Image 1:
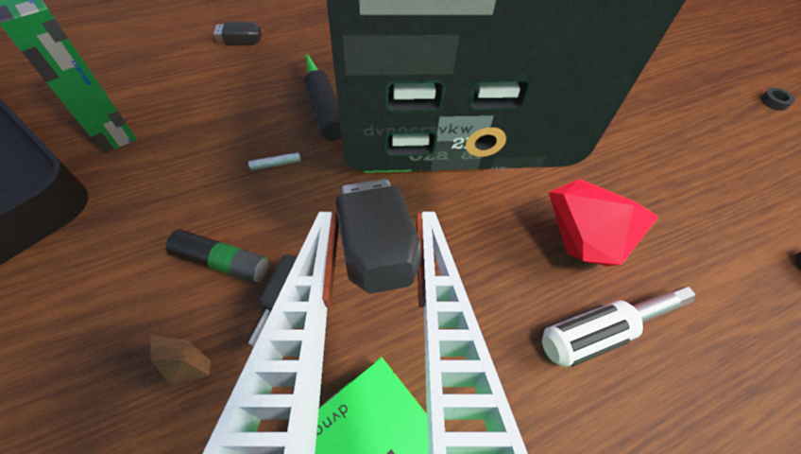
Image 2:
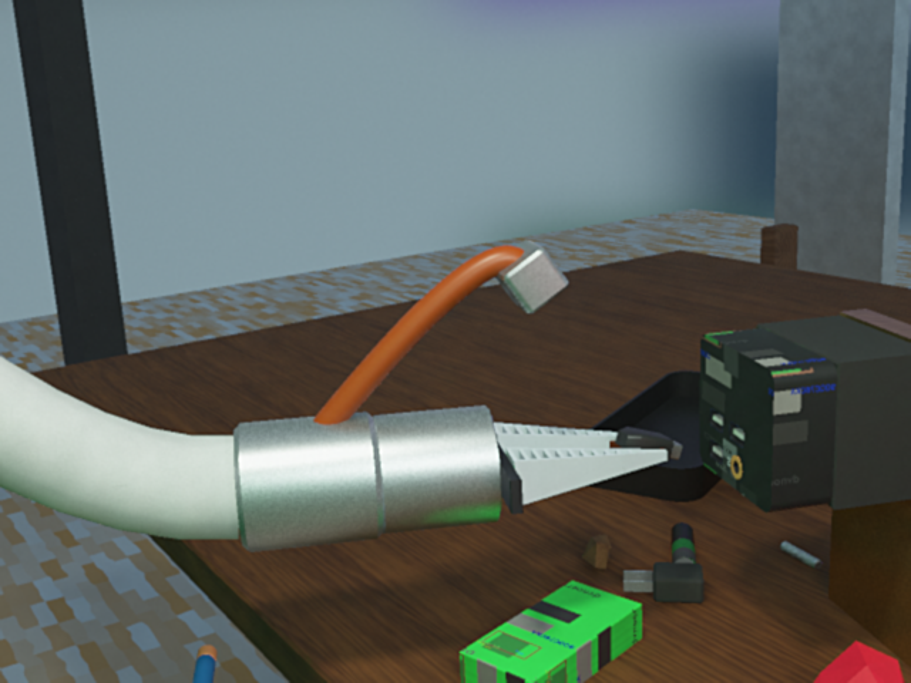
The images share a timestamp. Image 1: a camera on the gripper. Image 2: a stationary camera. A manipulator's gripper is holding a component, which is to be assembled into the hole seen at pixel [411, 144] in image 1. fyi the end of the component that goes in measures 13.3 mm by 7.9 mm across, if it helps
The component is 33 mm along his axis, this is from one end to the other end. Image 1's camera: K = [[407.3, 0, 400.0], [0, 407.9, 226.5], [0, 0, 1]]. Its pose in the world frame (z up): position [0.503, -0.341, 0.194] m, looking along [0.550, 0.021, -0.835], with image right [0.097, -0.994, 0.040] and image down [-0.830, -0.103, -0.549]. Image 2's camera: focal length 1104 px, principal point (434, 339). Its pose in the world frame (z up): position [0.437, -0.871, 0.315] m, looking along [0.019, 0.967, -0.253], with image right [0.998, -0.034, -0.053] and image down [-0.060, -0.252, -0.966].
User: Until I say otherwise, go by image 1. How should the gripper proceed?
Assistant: Swing the component's tail end 9° to the left and 19° away from the viewer, pivoting on its tip. Twist it 2° clockwise, as seen from its tail end. Move the component 13.7 mm to the right. Then slide it straight in.
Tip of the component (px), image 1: (366, 194)
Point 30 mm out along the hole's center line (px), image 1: (421, 229)
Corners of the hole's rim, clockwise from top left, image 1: (387, 134), (435, 133), (432, 153), (387, 155)
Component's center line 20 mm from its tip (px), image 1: (378, 239)
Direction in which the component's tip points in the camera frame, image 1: [-0.21, -0.59, 0.78]
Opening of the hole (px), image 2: (716, 452)
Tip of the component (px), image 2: (674, 449)
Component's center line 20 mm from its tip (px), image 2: (642, 443)
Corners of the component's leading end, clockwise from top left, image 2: (669, 438), (683, 445), (678, 460), (665, 452)
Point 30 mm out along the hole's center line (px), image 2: (661, 459)
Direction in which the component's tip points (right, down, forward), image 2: [0.90, 0.20, 0.38]
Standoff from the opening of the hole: 17.2 mm
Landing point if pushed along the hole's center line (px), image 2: (704, 445)
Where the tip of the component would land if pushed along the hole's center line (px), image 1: (364, 148)
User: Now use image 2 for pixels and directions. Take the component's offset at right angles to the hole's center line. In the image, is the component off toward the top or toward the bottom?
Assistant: Top
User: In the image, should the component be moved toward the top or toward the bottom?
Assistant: Bottom
